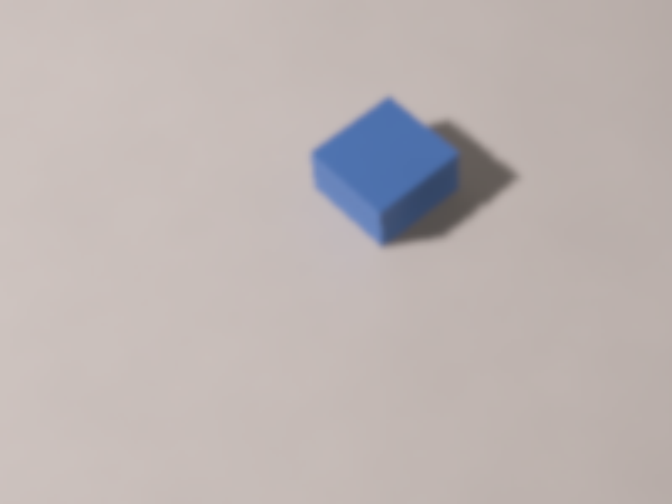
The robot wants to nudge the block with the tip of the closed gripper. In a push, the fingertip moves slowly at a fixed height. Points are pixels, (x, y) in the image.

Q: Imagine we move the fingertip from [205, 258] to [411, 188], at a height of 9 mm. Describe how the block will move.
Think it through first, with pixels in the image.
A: In the image, it goes mostly right.
The center of mass is at [385, 170].
The push's line passes below the center of mass.
Pushing right, below the center of mass, turns it counterclockwise.
Answer: It slides, and turns counterclockwise by about 40° (seen from above).
